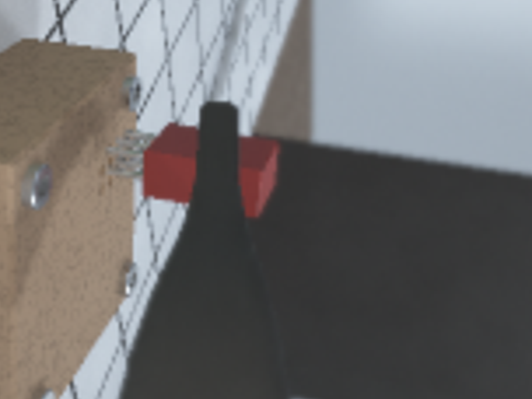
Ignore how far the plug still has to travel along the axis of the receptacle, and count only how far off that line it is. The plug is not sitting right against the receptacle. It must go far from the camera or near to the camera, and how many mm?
Far from the camera, by 6 mm.

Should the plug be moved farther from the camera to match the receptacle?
Yes

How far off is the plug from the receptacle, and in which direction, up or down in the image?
3 mm up

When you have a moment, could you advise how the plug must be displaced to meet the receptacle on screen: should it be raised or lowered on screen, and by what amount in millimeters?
Lowered, 3 mm
